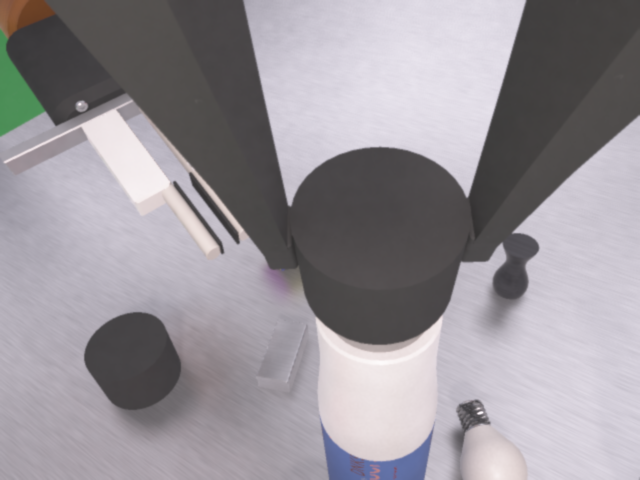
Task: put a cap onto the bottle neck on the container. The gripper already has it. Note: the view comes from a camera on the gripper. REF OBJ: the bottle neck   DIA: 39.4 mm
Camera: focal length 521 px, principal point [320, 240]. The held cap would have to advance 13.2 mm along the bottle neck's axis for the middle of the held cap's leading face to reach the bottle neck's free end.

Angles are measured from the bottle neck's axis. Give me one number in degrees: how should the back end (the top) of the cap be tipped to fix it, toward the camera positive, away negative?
-10.6°
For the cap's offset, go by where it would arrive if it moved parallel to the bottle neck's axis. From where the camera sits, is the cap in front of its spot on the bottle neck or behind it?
behind
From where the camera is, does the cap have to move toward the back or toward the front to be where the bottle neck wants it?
front
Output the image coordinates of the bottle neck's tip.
[378, 308]
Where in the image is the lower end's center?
[376, 275]
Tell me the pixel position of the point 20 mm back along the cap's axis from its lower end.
[378, 236]
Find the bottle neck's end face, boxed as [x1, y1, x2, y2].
[317, 263, 440, 360]
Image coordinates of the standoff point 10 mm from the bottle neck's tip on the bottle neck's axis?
[378, 287]
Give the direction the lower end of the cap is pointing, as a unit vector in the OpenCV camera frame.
[0.07, 0.57, 0.82]
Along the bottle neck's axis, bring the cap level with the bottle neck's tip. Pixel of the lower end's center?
[376, 303]
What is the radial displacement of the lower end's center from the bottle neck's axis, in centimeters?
0.19 cm
